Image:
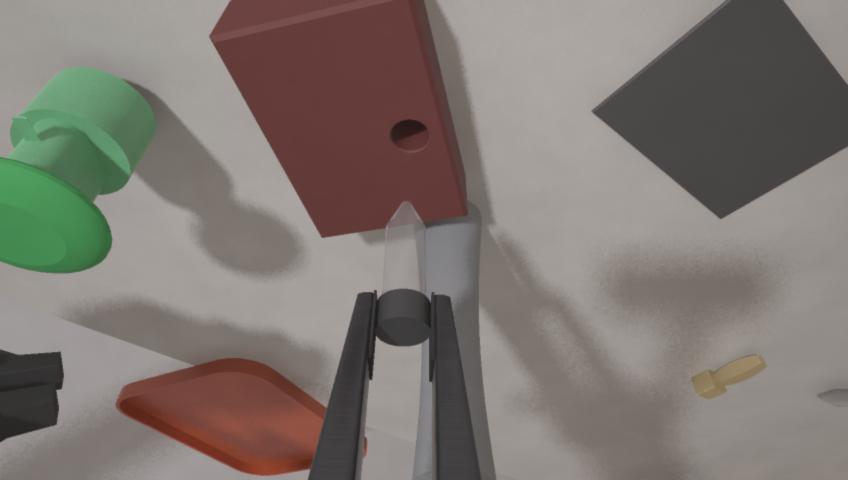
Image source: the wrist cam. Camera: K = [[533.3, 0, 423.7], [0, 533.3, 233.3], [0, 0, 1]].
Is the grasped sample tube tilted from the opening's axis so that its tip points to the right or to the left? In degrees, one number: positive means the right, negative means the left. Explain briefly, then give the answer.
Tip at (406, 204)
30 mm back along its center line: (404, 285)
If it were straight, that would be at (402, 284)
The difference has a component of 1.7 px to the right
At about 3.83 px/mm, that's 1.7 / 3.83 = 0.4 mm
Its tail end leans asin(0.4 / 30) = 1° that way, so its tip points to the left
So: -1
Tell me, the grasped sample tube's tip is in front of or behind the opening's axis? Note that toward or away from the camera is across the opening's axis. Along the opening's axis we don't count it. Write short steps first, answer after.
Tip at (406, 204), opening at (410, 136)
Gap along the axis ≈ 35.5 mm
Pushed straight in, it lands at (410, 132)
Its miss has a component of 3.7 px toward the viewer
Scale that way ≈ 2.36 px/mm
Offset = 3.7 / 2.36 = 1.6 mm
So: in front
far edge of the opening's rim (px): (409, 151)
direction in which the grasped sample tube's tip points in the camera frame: [0.00, -0.74, 0.67]
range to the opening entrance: 18.8 cm
